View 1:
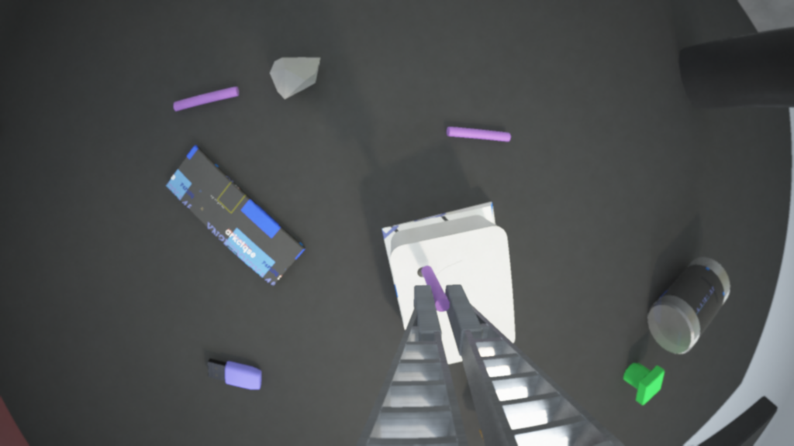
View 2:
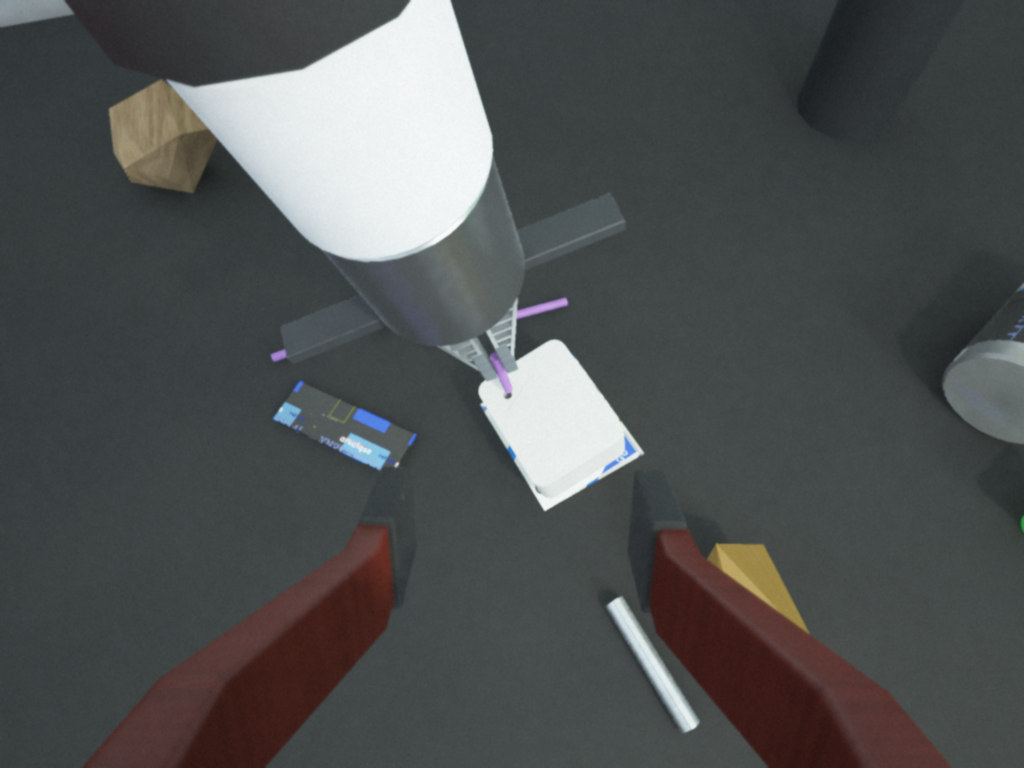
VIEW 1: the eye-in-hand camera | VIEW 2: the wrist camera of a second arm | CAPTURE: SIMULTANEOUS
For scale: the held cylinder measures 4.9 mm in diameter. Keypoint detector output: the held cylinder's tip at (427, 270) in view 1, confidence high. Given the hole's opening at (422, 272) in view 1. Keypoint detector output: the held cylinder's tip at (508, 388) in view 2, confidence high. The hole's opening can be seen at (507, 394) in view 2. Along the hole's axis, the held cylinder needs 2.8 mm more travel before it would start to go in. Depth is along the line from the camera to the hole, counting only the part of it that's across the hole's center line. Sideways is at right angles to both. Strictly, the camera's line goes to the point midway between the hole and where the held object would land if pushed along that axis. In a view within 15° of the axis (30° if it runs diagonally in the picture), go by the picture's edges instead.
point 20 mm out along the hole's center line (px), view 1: (427, 290)
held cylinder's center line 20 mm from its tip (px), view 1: (434, 286)
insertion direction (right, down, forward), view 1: [-0.01, -0.20, 0.98]
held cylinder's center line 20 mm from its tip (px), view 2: (501, 372)
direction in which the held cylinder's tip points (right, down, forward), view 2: [0.17, 0.42, 0.89]
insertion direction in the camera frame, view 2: [0.18, 0.38, 0.91]
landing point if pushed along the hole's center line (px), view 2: (509, 390)
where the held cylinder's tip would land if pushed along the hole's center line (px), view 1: (426, 268)
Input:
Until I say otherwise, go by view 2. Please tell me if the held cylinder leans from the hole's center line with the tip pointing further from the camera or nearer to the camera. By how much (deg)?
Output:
nearer, 2 deg
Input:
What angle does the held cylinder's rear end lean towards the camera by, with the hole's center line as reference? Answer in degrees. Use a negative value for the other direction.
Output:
-2
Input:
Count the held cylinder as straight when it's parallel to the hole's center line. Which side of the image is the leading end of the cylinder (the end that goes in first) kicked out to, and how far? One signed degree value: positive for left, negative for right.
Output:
2°
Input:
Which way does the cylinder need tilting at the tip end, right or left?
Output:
Right
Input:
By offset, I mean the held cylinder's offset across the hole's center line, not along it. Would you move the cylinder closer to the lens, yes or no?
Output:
Yes
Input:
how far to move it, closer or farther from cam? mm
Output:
closer, 1.5 mm
